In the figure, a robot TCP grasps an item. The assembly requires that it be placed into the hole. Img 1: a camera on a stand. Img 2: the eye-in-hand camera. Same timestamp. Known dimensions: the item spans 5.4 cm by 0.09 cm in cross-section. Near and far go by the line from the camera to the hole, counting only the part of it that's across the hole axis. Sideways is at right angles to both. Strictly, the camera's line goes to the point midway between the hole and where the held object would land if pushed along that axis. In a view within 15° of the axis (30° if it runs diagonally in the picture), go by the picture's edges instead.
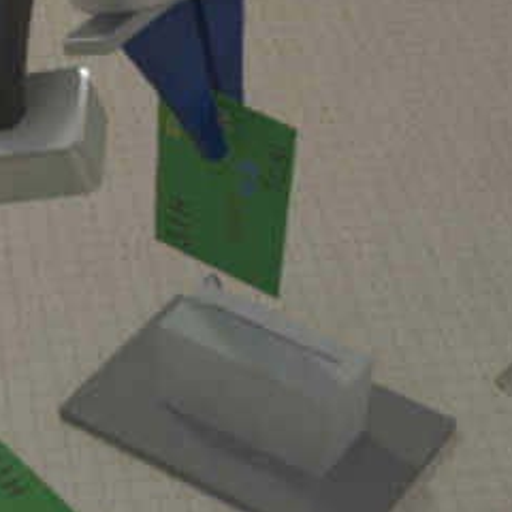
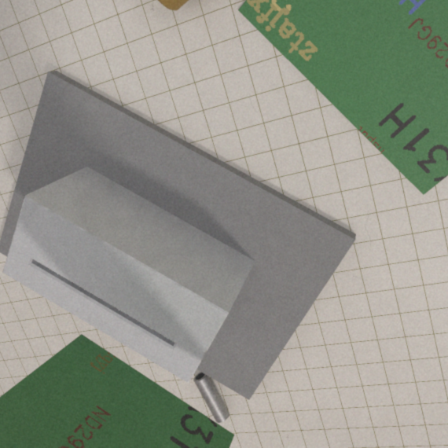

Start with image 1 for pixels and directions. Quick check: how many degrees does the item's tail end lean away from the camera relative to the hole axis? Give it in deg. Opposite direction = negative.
-9.0
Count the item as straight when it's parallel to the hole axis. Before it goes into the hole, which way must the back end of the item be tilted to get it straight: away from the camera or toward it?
The back end must be tilted 9.0° away from the camera.
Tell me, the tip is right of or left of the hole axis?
Left
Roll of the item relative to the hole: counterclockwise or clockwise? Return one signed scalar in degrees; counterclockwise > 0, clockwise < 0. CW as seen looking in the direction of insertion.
0.0
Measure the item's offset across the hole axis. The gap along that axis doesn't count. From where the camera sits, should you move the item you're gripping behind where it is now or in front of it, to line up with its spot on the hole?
In front
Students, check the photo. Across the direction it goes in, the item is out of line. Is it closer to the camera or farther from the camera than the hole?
Farther
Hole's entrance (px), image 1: (274, 332)
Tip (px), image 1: (215, 268)
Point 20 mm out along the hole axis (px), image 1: (280, 291)
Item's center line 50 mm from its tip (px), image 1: (222, 173)
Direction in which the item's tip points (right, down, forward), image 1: [0.06, 0.62, 0.78]
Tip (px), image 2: (155, 383)
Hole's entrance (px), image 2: (100, 303)
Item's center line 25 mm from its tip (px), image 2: (116, 434)
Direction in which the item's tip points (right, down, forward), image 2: [0.26, -0.18, 0.95]
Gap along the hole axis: 15.0 mm
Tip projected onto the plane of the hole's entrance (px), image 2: (174, 354)
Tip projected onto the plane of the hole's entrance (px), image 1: (212, 298)
